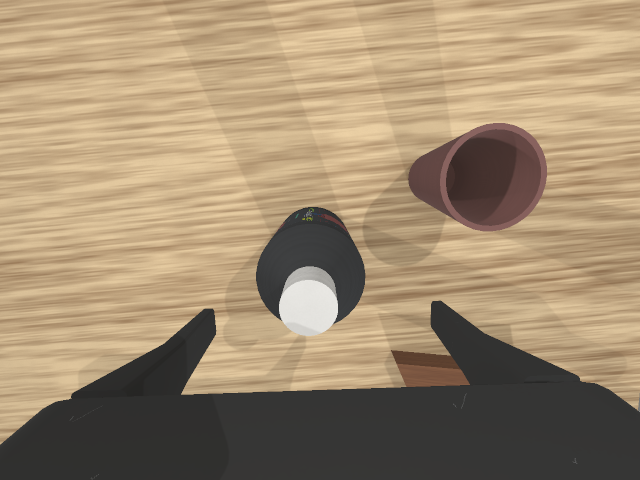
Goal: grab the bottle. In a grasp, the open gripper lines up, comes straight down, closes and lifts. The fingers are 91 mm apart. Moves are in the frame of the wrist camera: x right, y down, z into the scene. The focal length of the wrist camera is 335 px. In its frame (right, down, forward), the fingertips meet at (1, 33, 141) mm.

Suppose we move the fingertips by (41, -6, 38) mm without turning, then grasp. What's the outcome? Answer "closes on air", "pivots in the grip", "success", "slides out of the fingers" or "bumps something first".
bumps something first
